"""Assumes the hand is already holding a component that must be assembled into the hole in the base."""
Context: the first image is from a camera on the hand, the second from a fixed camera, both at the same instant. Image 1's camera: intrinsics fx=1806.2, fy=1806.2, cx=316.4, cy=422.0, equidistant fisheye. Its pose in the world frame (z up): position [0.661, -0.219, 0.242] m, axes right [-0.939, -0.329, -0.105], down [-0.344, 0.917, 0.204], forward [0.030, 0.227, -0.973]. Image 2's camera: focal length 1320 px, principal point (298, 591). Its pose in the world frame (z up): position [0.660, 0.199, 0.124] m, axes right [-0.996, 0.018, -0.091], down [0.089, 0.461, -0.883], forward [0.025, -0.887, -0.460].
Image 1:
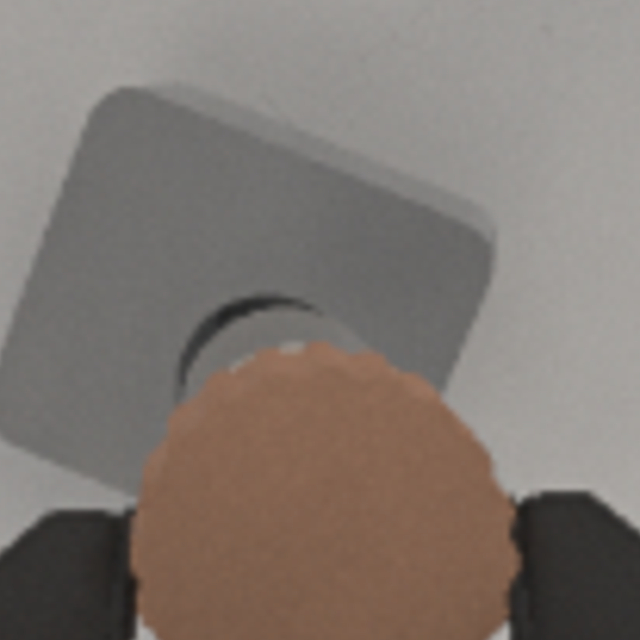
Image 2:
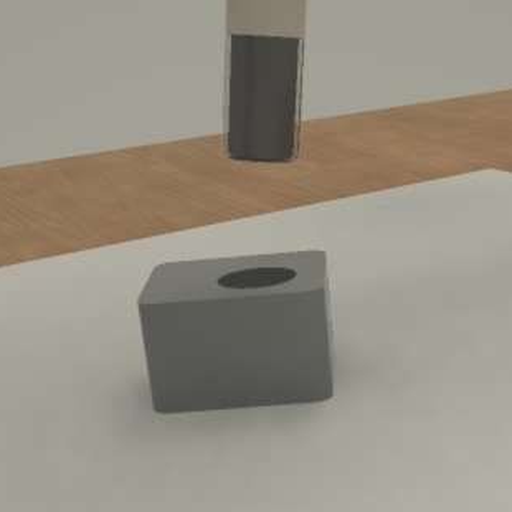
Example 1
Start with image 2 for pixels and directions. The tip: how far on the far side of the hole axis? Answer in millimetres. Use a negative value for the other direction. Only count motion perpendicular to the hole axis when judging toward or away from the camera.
5.4

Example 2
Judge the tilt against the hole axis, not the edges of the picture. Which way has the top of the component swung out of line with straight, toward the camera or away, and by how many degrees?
Away from the camera, 5°

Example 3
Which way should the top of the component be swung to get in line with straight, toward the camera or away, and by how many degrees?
Toward the camera, 5°

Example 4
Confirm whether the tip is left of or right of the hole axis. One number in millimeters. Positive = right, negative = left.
4.3

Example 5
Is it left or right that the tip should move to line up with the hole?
Left
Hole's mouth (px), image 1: (269, 389)
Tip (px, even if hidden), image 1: (284, 410)
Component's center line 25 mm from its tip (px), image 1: (297, 455)
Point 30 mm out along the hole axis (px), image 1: (231, 443)
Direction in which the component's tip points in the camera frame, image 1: [-0.06, -0.17, 0.98]
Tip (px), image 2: (260, 159)
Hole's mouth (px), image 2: (256, 277)
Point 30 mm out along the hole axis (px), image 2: (245, 167)
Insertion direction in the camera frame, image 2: [0.09, 0.88, 0.46]
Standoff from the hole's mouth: 31.0 mm
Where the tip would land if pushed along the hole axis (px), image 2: (271, 271)
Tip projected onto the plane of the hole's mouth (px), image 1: (316, 358)

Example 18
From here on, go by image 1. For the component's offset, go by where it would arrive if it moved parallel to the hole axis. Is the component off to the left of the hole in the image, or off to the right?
It's off to the right.

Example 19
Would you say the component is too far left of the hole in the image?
No

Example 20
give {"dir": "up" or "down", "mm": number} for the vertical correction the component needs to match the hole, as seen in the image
{"dir": "down", "mm": 3.8}

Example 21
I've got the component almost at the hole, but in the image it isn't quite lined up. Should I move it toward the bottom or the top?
bottom
